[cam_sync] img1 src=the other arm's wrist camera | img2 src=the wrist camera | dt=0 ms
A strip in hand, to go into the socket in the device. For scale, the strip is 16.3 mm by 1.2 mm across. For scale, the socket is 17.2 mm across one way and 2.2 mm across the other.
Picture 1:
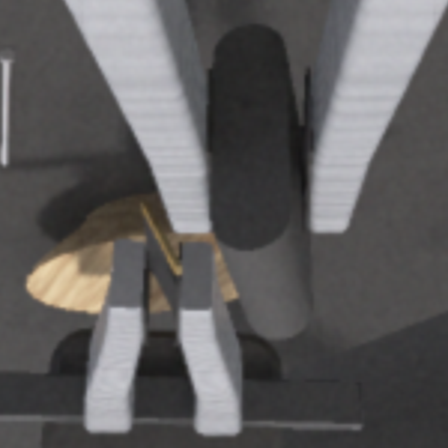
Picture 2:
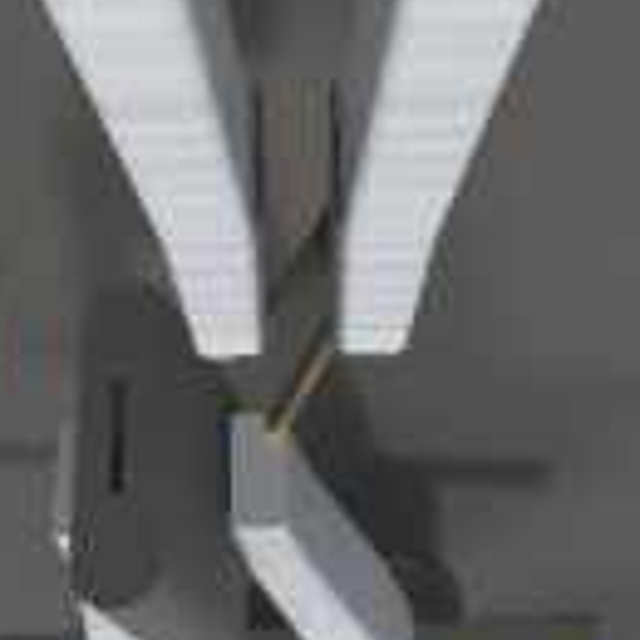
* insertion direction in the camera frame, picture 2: [0.25, 0.44, 0.86]

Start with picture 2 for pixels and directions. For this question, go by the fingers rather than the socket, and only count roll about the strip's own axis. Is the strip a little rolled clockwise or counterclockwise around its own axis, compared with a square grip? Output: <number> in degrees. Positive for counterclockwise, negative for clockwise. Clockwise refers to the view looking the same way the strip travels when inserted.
-28
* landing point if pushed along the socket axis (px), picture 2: [304, 398]

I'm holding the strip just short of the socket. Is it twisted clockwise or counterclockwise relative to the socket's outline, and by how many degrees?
Clockwise, 27 degrees.

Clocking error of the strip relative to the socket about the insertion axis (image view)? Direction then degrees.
CW 27 deg
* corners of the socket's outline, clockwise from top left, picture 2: [111, 368], [126, 366], [121, 492], [105, 493]
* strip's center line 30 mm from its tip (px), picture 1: [162, 287]
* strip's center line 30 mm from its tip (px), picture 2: [298, 266]
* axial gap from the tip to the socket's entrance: 1.6 mm
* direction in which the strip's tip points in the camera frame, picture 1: [0.09, -0.45, -0.89]
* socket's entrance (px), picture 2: [116, 429]

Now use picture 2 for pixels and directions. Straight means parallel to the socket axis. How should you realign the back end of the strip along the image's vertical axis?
Tilt it down

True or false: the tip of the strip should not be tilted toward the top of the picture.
False
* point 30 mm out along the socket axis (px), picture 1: [298, 290]

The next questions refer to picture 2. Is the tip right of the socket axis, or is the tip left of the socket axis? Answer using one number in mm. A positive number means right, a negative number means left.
+24.8

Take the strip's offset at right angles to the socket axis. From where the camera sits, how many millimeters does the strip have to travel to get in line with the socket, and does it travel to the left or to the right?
24.8 mm, to the left
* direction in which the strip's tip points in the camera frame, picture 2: [0.02, 0.52, 0.86]
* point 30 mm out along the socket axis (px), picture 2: [25, 331]

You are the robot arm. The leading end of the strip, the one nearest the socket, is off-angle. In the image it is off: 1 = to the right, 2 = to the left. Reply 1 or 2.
2

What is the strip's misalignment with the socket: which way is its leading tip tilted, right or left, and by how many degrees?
Left, 13 degrees
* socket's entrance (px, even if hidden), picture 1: [282, 227]
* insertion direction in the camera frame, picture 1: [-0.15, -0.50, -0.85]
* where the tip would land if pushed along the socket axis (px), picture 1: [159, 229]
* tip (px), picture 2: [301, 393]

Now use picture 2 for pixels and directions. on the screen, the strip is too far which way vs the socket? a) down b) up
b

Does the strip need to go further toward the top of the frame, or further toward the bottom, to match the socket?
Further toward the bottom
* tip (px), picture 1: [161, 233]
